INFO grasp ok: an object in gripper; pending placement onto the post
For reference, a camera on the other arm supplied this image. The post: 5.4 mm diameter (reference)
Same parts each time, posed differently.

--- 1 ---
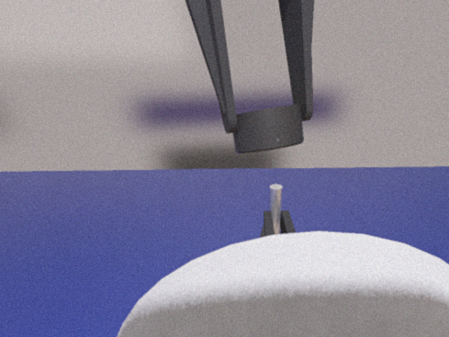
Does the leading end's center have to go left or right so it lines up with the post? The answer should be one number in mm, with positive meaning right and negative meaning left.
+3.3

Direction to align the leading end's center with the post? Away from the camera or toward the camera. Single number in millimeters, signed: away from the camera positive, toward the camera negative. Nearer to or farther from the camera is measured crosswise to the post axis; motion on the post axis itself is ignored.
-9.0

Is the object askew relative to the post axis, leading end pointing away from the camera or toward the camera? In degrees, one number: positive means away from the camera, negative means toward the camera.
-14
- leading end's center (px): [269, 147]
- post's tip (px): [276, 186]
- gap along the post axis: 14.3 mm

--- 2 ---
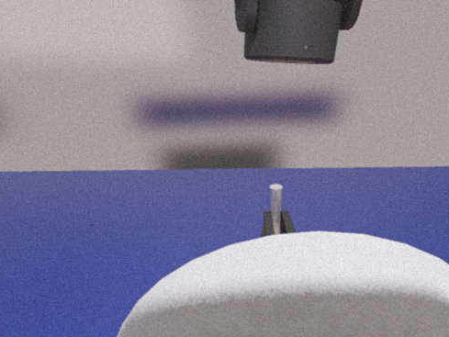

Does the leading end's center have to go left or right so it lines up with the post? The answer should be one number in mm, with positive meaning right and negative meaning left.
-2.5

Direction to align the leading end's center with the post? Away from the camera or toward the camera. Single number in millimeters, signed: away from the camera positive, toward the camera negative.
+5.9

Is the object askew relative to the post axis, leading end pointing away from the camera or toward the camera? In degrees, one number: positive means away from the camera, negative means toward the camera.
-6
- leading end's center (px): [288, 61]
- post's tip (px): [276, 186]
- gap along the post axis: 48.4 mm
